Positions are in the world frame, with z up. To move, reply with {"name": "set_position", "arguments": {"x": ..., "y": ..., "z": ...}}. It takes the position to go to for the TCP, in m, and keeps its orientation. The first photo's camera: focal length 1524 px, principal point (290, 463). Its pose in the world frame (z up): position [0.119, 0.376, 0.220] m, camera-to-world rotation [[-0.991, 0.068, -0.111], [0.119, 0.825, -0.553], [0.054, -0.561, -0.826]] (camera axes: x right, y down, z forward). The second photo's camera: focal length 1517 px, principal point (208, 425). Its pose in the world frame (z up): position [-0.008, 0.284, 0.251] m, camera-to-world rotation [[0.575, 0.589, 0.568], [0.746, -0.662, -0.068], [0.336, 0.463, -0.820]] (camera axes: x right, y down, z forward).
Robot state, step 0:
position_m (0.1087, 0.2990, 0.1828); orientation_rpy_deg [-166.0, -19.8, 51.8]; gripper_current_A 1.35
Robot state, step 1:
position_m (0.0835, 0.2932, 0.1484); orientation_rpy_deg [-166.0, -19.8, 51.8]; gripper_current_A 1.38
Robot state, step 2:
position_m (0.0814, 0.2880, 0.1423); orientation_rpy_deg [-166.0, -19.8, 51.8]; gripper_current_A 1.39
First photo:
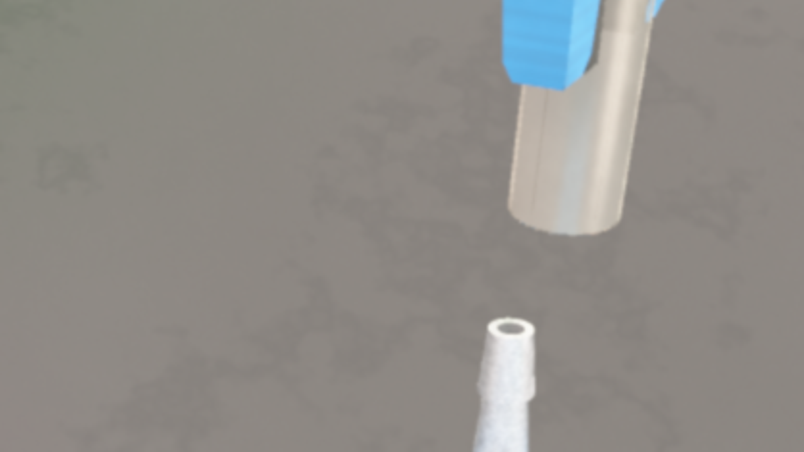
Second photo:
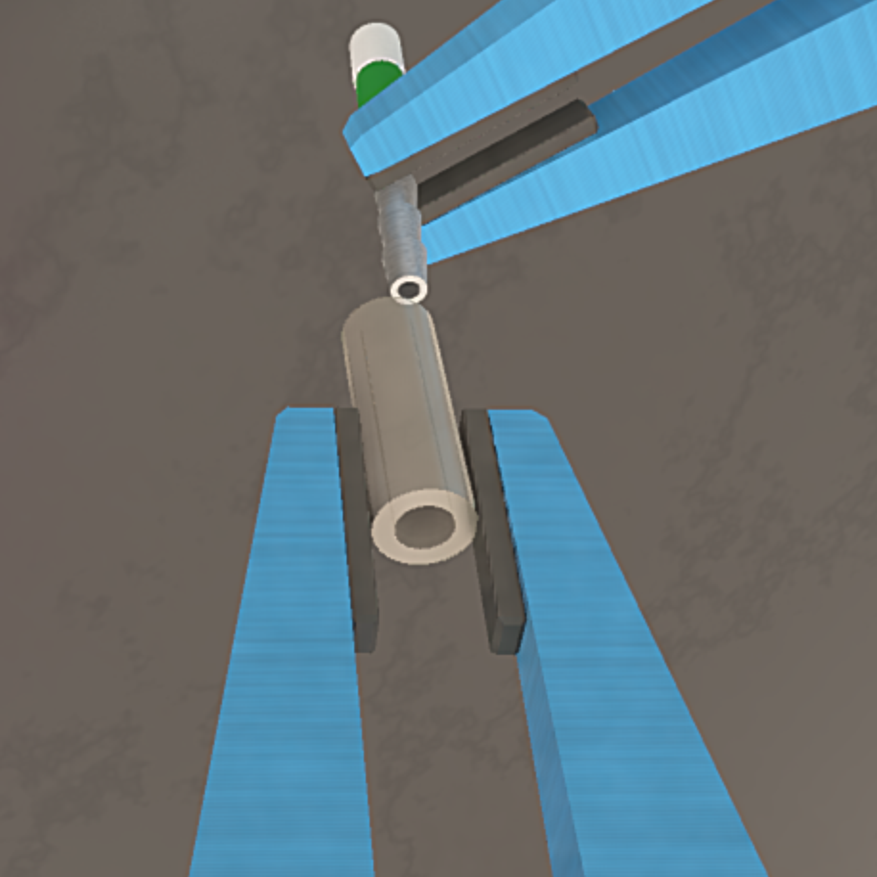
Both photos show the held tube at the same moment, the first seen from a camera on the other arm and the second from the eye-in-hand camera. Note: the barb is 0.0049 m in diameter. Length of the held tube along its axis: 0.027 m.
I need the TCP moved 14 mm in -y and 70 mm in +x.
{"name": "set_position", "arguments": {"x": 0.1514, "y": 0.2740, "z": 0.1423}}

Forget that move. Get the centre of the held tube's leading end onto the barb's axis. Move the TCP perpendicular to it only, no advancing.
{"name": "set_position", "arguments": {"x": 0.0854, "y": 0.2891, "z": 0.1428}}
